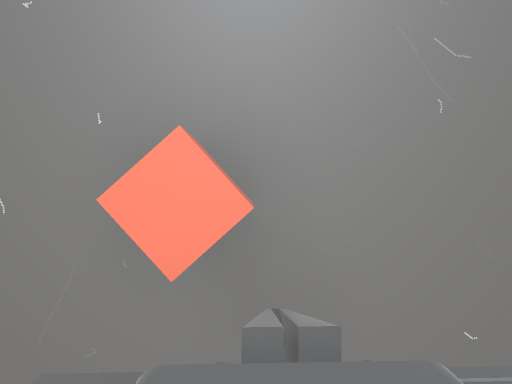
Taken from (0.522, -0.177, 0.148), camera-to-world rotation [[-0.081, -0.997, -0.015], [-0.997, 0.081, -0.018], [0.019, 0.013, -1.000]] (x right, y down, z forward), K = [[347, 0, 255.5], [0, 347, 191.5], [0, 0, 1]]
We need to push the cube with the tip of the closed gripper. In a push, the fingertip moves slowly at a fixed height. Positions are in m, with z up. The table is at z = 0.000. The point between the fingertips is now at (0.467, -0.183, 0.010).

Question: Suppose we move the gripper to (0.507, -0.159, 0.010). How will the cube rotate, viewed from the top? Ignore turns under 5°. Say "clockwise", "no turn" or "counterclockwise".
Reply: no turn
